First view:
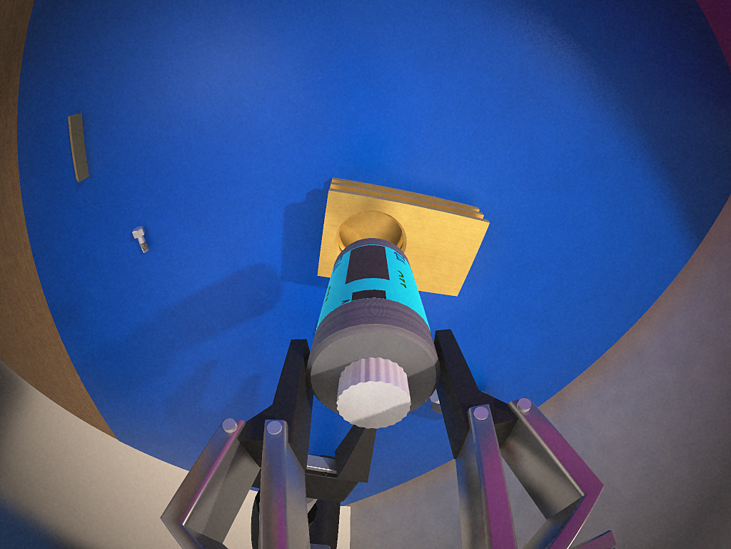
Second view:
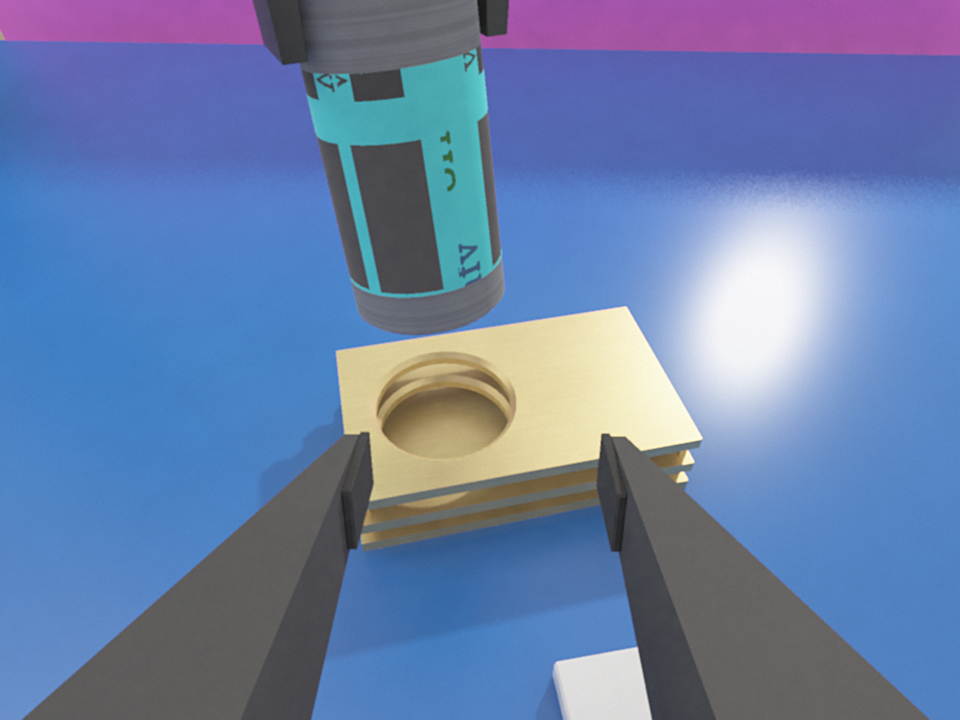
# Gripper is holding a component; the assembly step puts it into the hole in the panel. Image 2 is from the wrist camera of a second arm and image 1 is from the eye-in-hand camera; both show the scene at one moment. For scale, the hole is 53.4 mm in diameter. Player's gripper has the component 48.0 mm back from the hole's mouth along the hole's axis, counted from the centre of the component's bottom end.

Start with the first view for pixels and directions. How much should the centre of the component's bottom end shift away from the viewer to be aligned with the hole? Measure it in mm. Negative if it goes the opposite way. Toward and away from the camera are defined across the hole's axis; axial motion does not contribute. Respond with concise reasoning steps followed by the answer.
The first view: leading end at (371, 274), hole at (370, 243)
The second view: leading end at (431, 299), hole at (443, 401)
Let g be the gap along the axis, d the offset away from the first view's camera, and s the offset to the right in the first view
s ≈ 0.0 mm
In the first view it looks 20.2 mm out along the axis: 0.51 g + 0.86 d = 20.2
In the second view it looks 35.6 mm out along the axis: 0.67 g - 0.69 d + 0.26 s = 35.6
Solving: g = 48.0 mm, d = -5.0 mm
Answer: 5.0
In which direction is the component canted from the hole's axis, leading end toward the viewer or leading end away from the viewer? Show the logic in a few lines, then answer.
Leading end at (371, 274)
50 mm back along its center line: (372, 314)
If it were straight, that would be at (373, 330)
The difference has a component of 14.3 px toward the viewer
At about 1.35 px/mm, that's 14.3 / 1.35 = 10.6 mm
Its back end leans asin(10.6 / 50) = 12° that way, so its leading end points away from the viewer
Answer: Away
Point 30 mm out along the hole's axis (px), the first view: (371, 264)
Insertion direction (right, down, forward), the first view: [-0.01, -0.59, 0.81]
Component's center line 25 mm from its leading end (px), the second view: (420, 232)
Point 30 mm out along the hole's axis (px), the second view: (439, 345)
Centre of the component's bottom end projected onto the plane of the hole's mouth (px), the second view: (438, 393)
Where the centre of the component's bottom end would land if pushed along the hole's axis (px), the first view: (370, 238)
